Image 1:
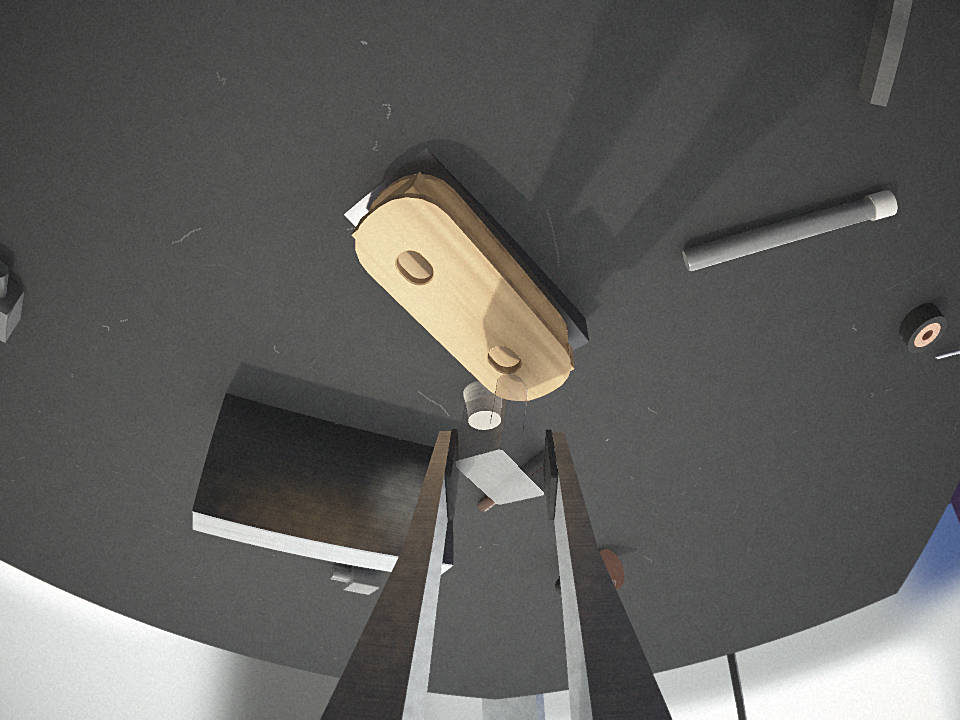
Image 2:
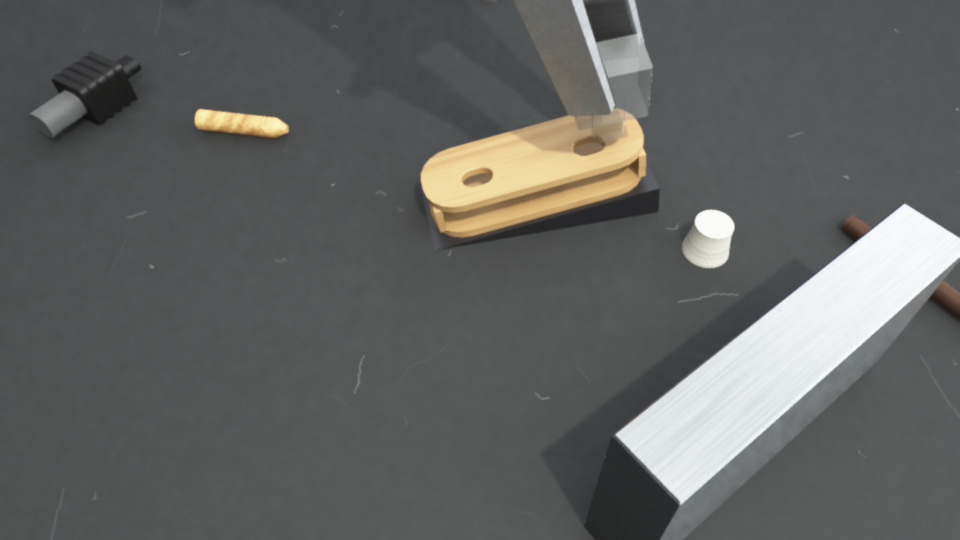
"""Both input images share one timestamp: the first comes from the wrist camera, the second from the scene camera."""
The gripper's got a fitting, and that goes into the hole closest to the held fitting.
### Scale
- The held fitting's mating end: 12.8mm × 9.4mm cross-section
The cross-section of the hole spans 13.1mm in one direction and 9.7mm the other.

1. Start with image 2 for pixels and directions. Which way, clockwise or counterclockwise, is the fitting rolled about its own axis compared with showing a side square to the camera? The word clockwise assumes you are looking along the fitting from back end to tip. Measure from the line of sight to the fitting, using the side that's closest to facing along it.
counterclockwise
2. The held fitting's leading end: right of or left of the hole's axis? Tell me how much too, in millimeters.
right, 7.8 mm
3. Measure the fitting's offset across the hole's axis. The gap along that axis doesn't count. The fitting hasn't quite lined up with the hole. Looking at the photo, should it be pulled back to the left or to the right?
It should be pulled back to the left.
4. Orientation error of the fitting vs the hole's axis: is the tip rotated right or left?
left
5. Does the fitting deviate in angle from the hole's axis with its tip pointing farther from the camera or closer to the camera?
farther
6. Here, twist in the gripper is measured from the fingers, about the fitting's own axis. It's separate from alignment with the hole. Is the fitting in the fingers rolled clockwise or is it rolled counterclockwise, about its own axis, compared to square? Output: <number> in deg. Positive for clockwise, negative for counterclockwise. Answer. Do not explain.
-32.0
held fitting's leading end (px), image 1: (512, 385)
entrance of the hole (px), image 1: (504, 360)
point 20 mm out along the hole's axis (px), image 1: (502, 400)
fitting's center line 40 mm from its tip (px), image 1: (499, 479)
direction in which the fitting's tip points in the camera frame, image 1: [0.14, -0.70, 0.70]
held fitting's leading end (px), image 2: (607, 133)
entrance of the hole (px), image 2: (588, 145)
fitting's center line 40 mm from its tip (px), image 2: (608, 58)
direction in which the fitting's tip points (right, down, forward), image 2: [0.14, 0.51, 0.85]
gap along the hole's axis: 5.3 mm
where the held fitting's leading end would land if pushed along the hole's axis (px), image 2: (607, 143)
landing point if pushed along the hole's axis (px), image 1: (512, 375)
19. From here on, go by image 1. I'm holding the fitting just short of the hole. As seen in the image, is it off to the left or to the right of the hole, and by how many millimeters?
To the right, 3.3 mm
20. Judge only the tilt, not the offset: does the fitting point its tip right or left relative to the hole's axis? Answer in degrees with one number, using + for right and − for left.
4.5
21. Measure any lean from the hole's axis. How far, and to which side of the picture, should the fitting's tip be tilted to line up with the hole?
4.5° to the left
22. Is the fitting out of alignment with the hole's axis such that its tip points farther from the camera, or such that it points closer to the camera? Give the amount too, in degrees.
closer, 3.4°
